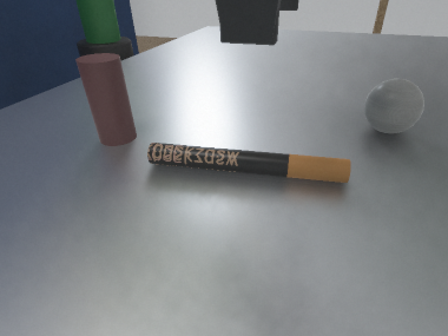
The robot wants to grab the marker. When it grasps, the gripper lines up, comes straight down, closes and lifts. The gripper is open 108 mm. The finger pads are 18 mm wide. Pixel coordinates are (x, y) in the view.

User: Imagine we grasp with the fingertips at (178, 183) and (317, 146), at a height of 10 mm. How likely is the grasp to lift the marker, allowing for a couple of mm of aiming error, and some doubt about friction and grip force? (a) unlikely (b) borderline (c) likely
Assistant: b
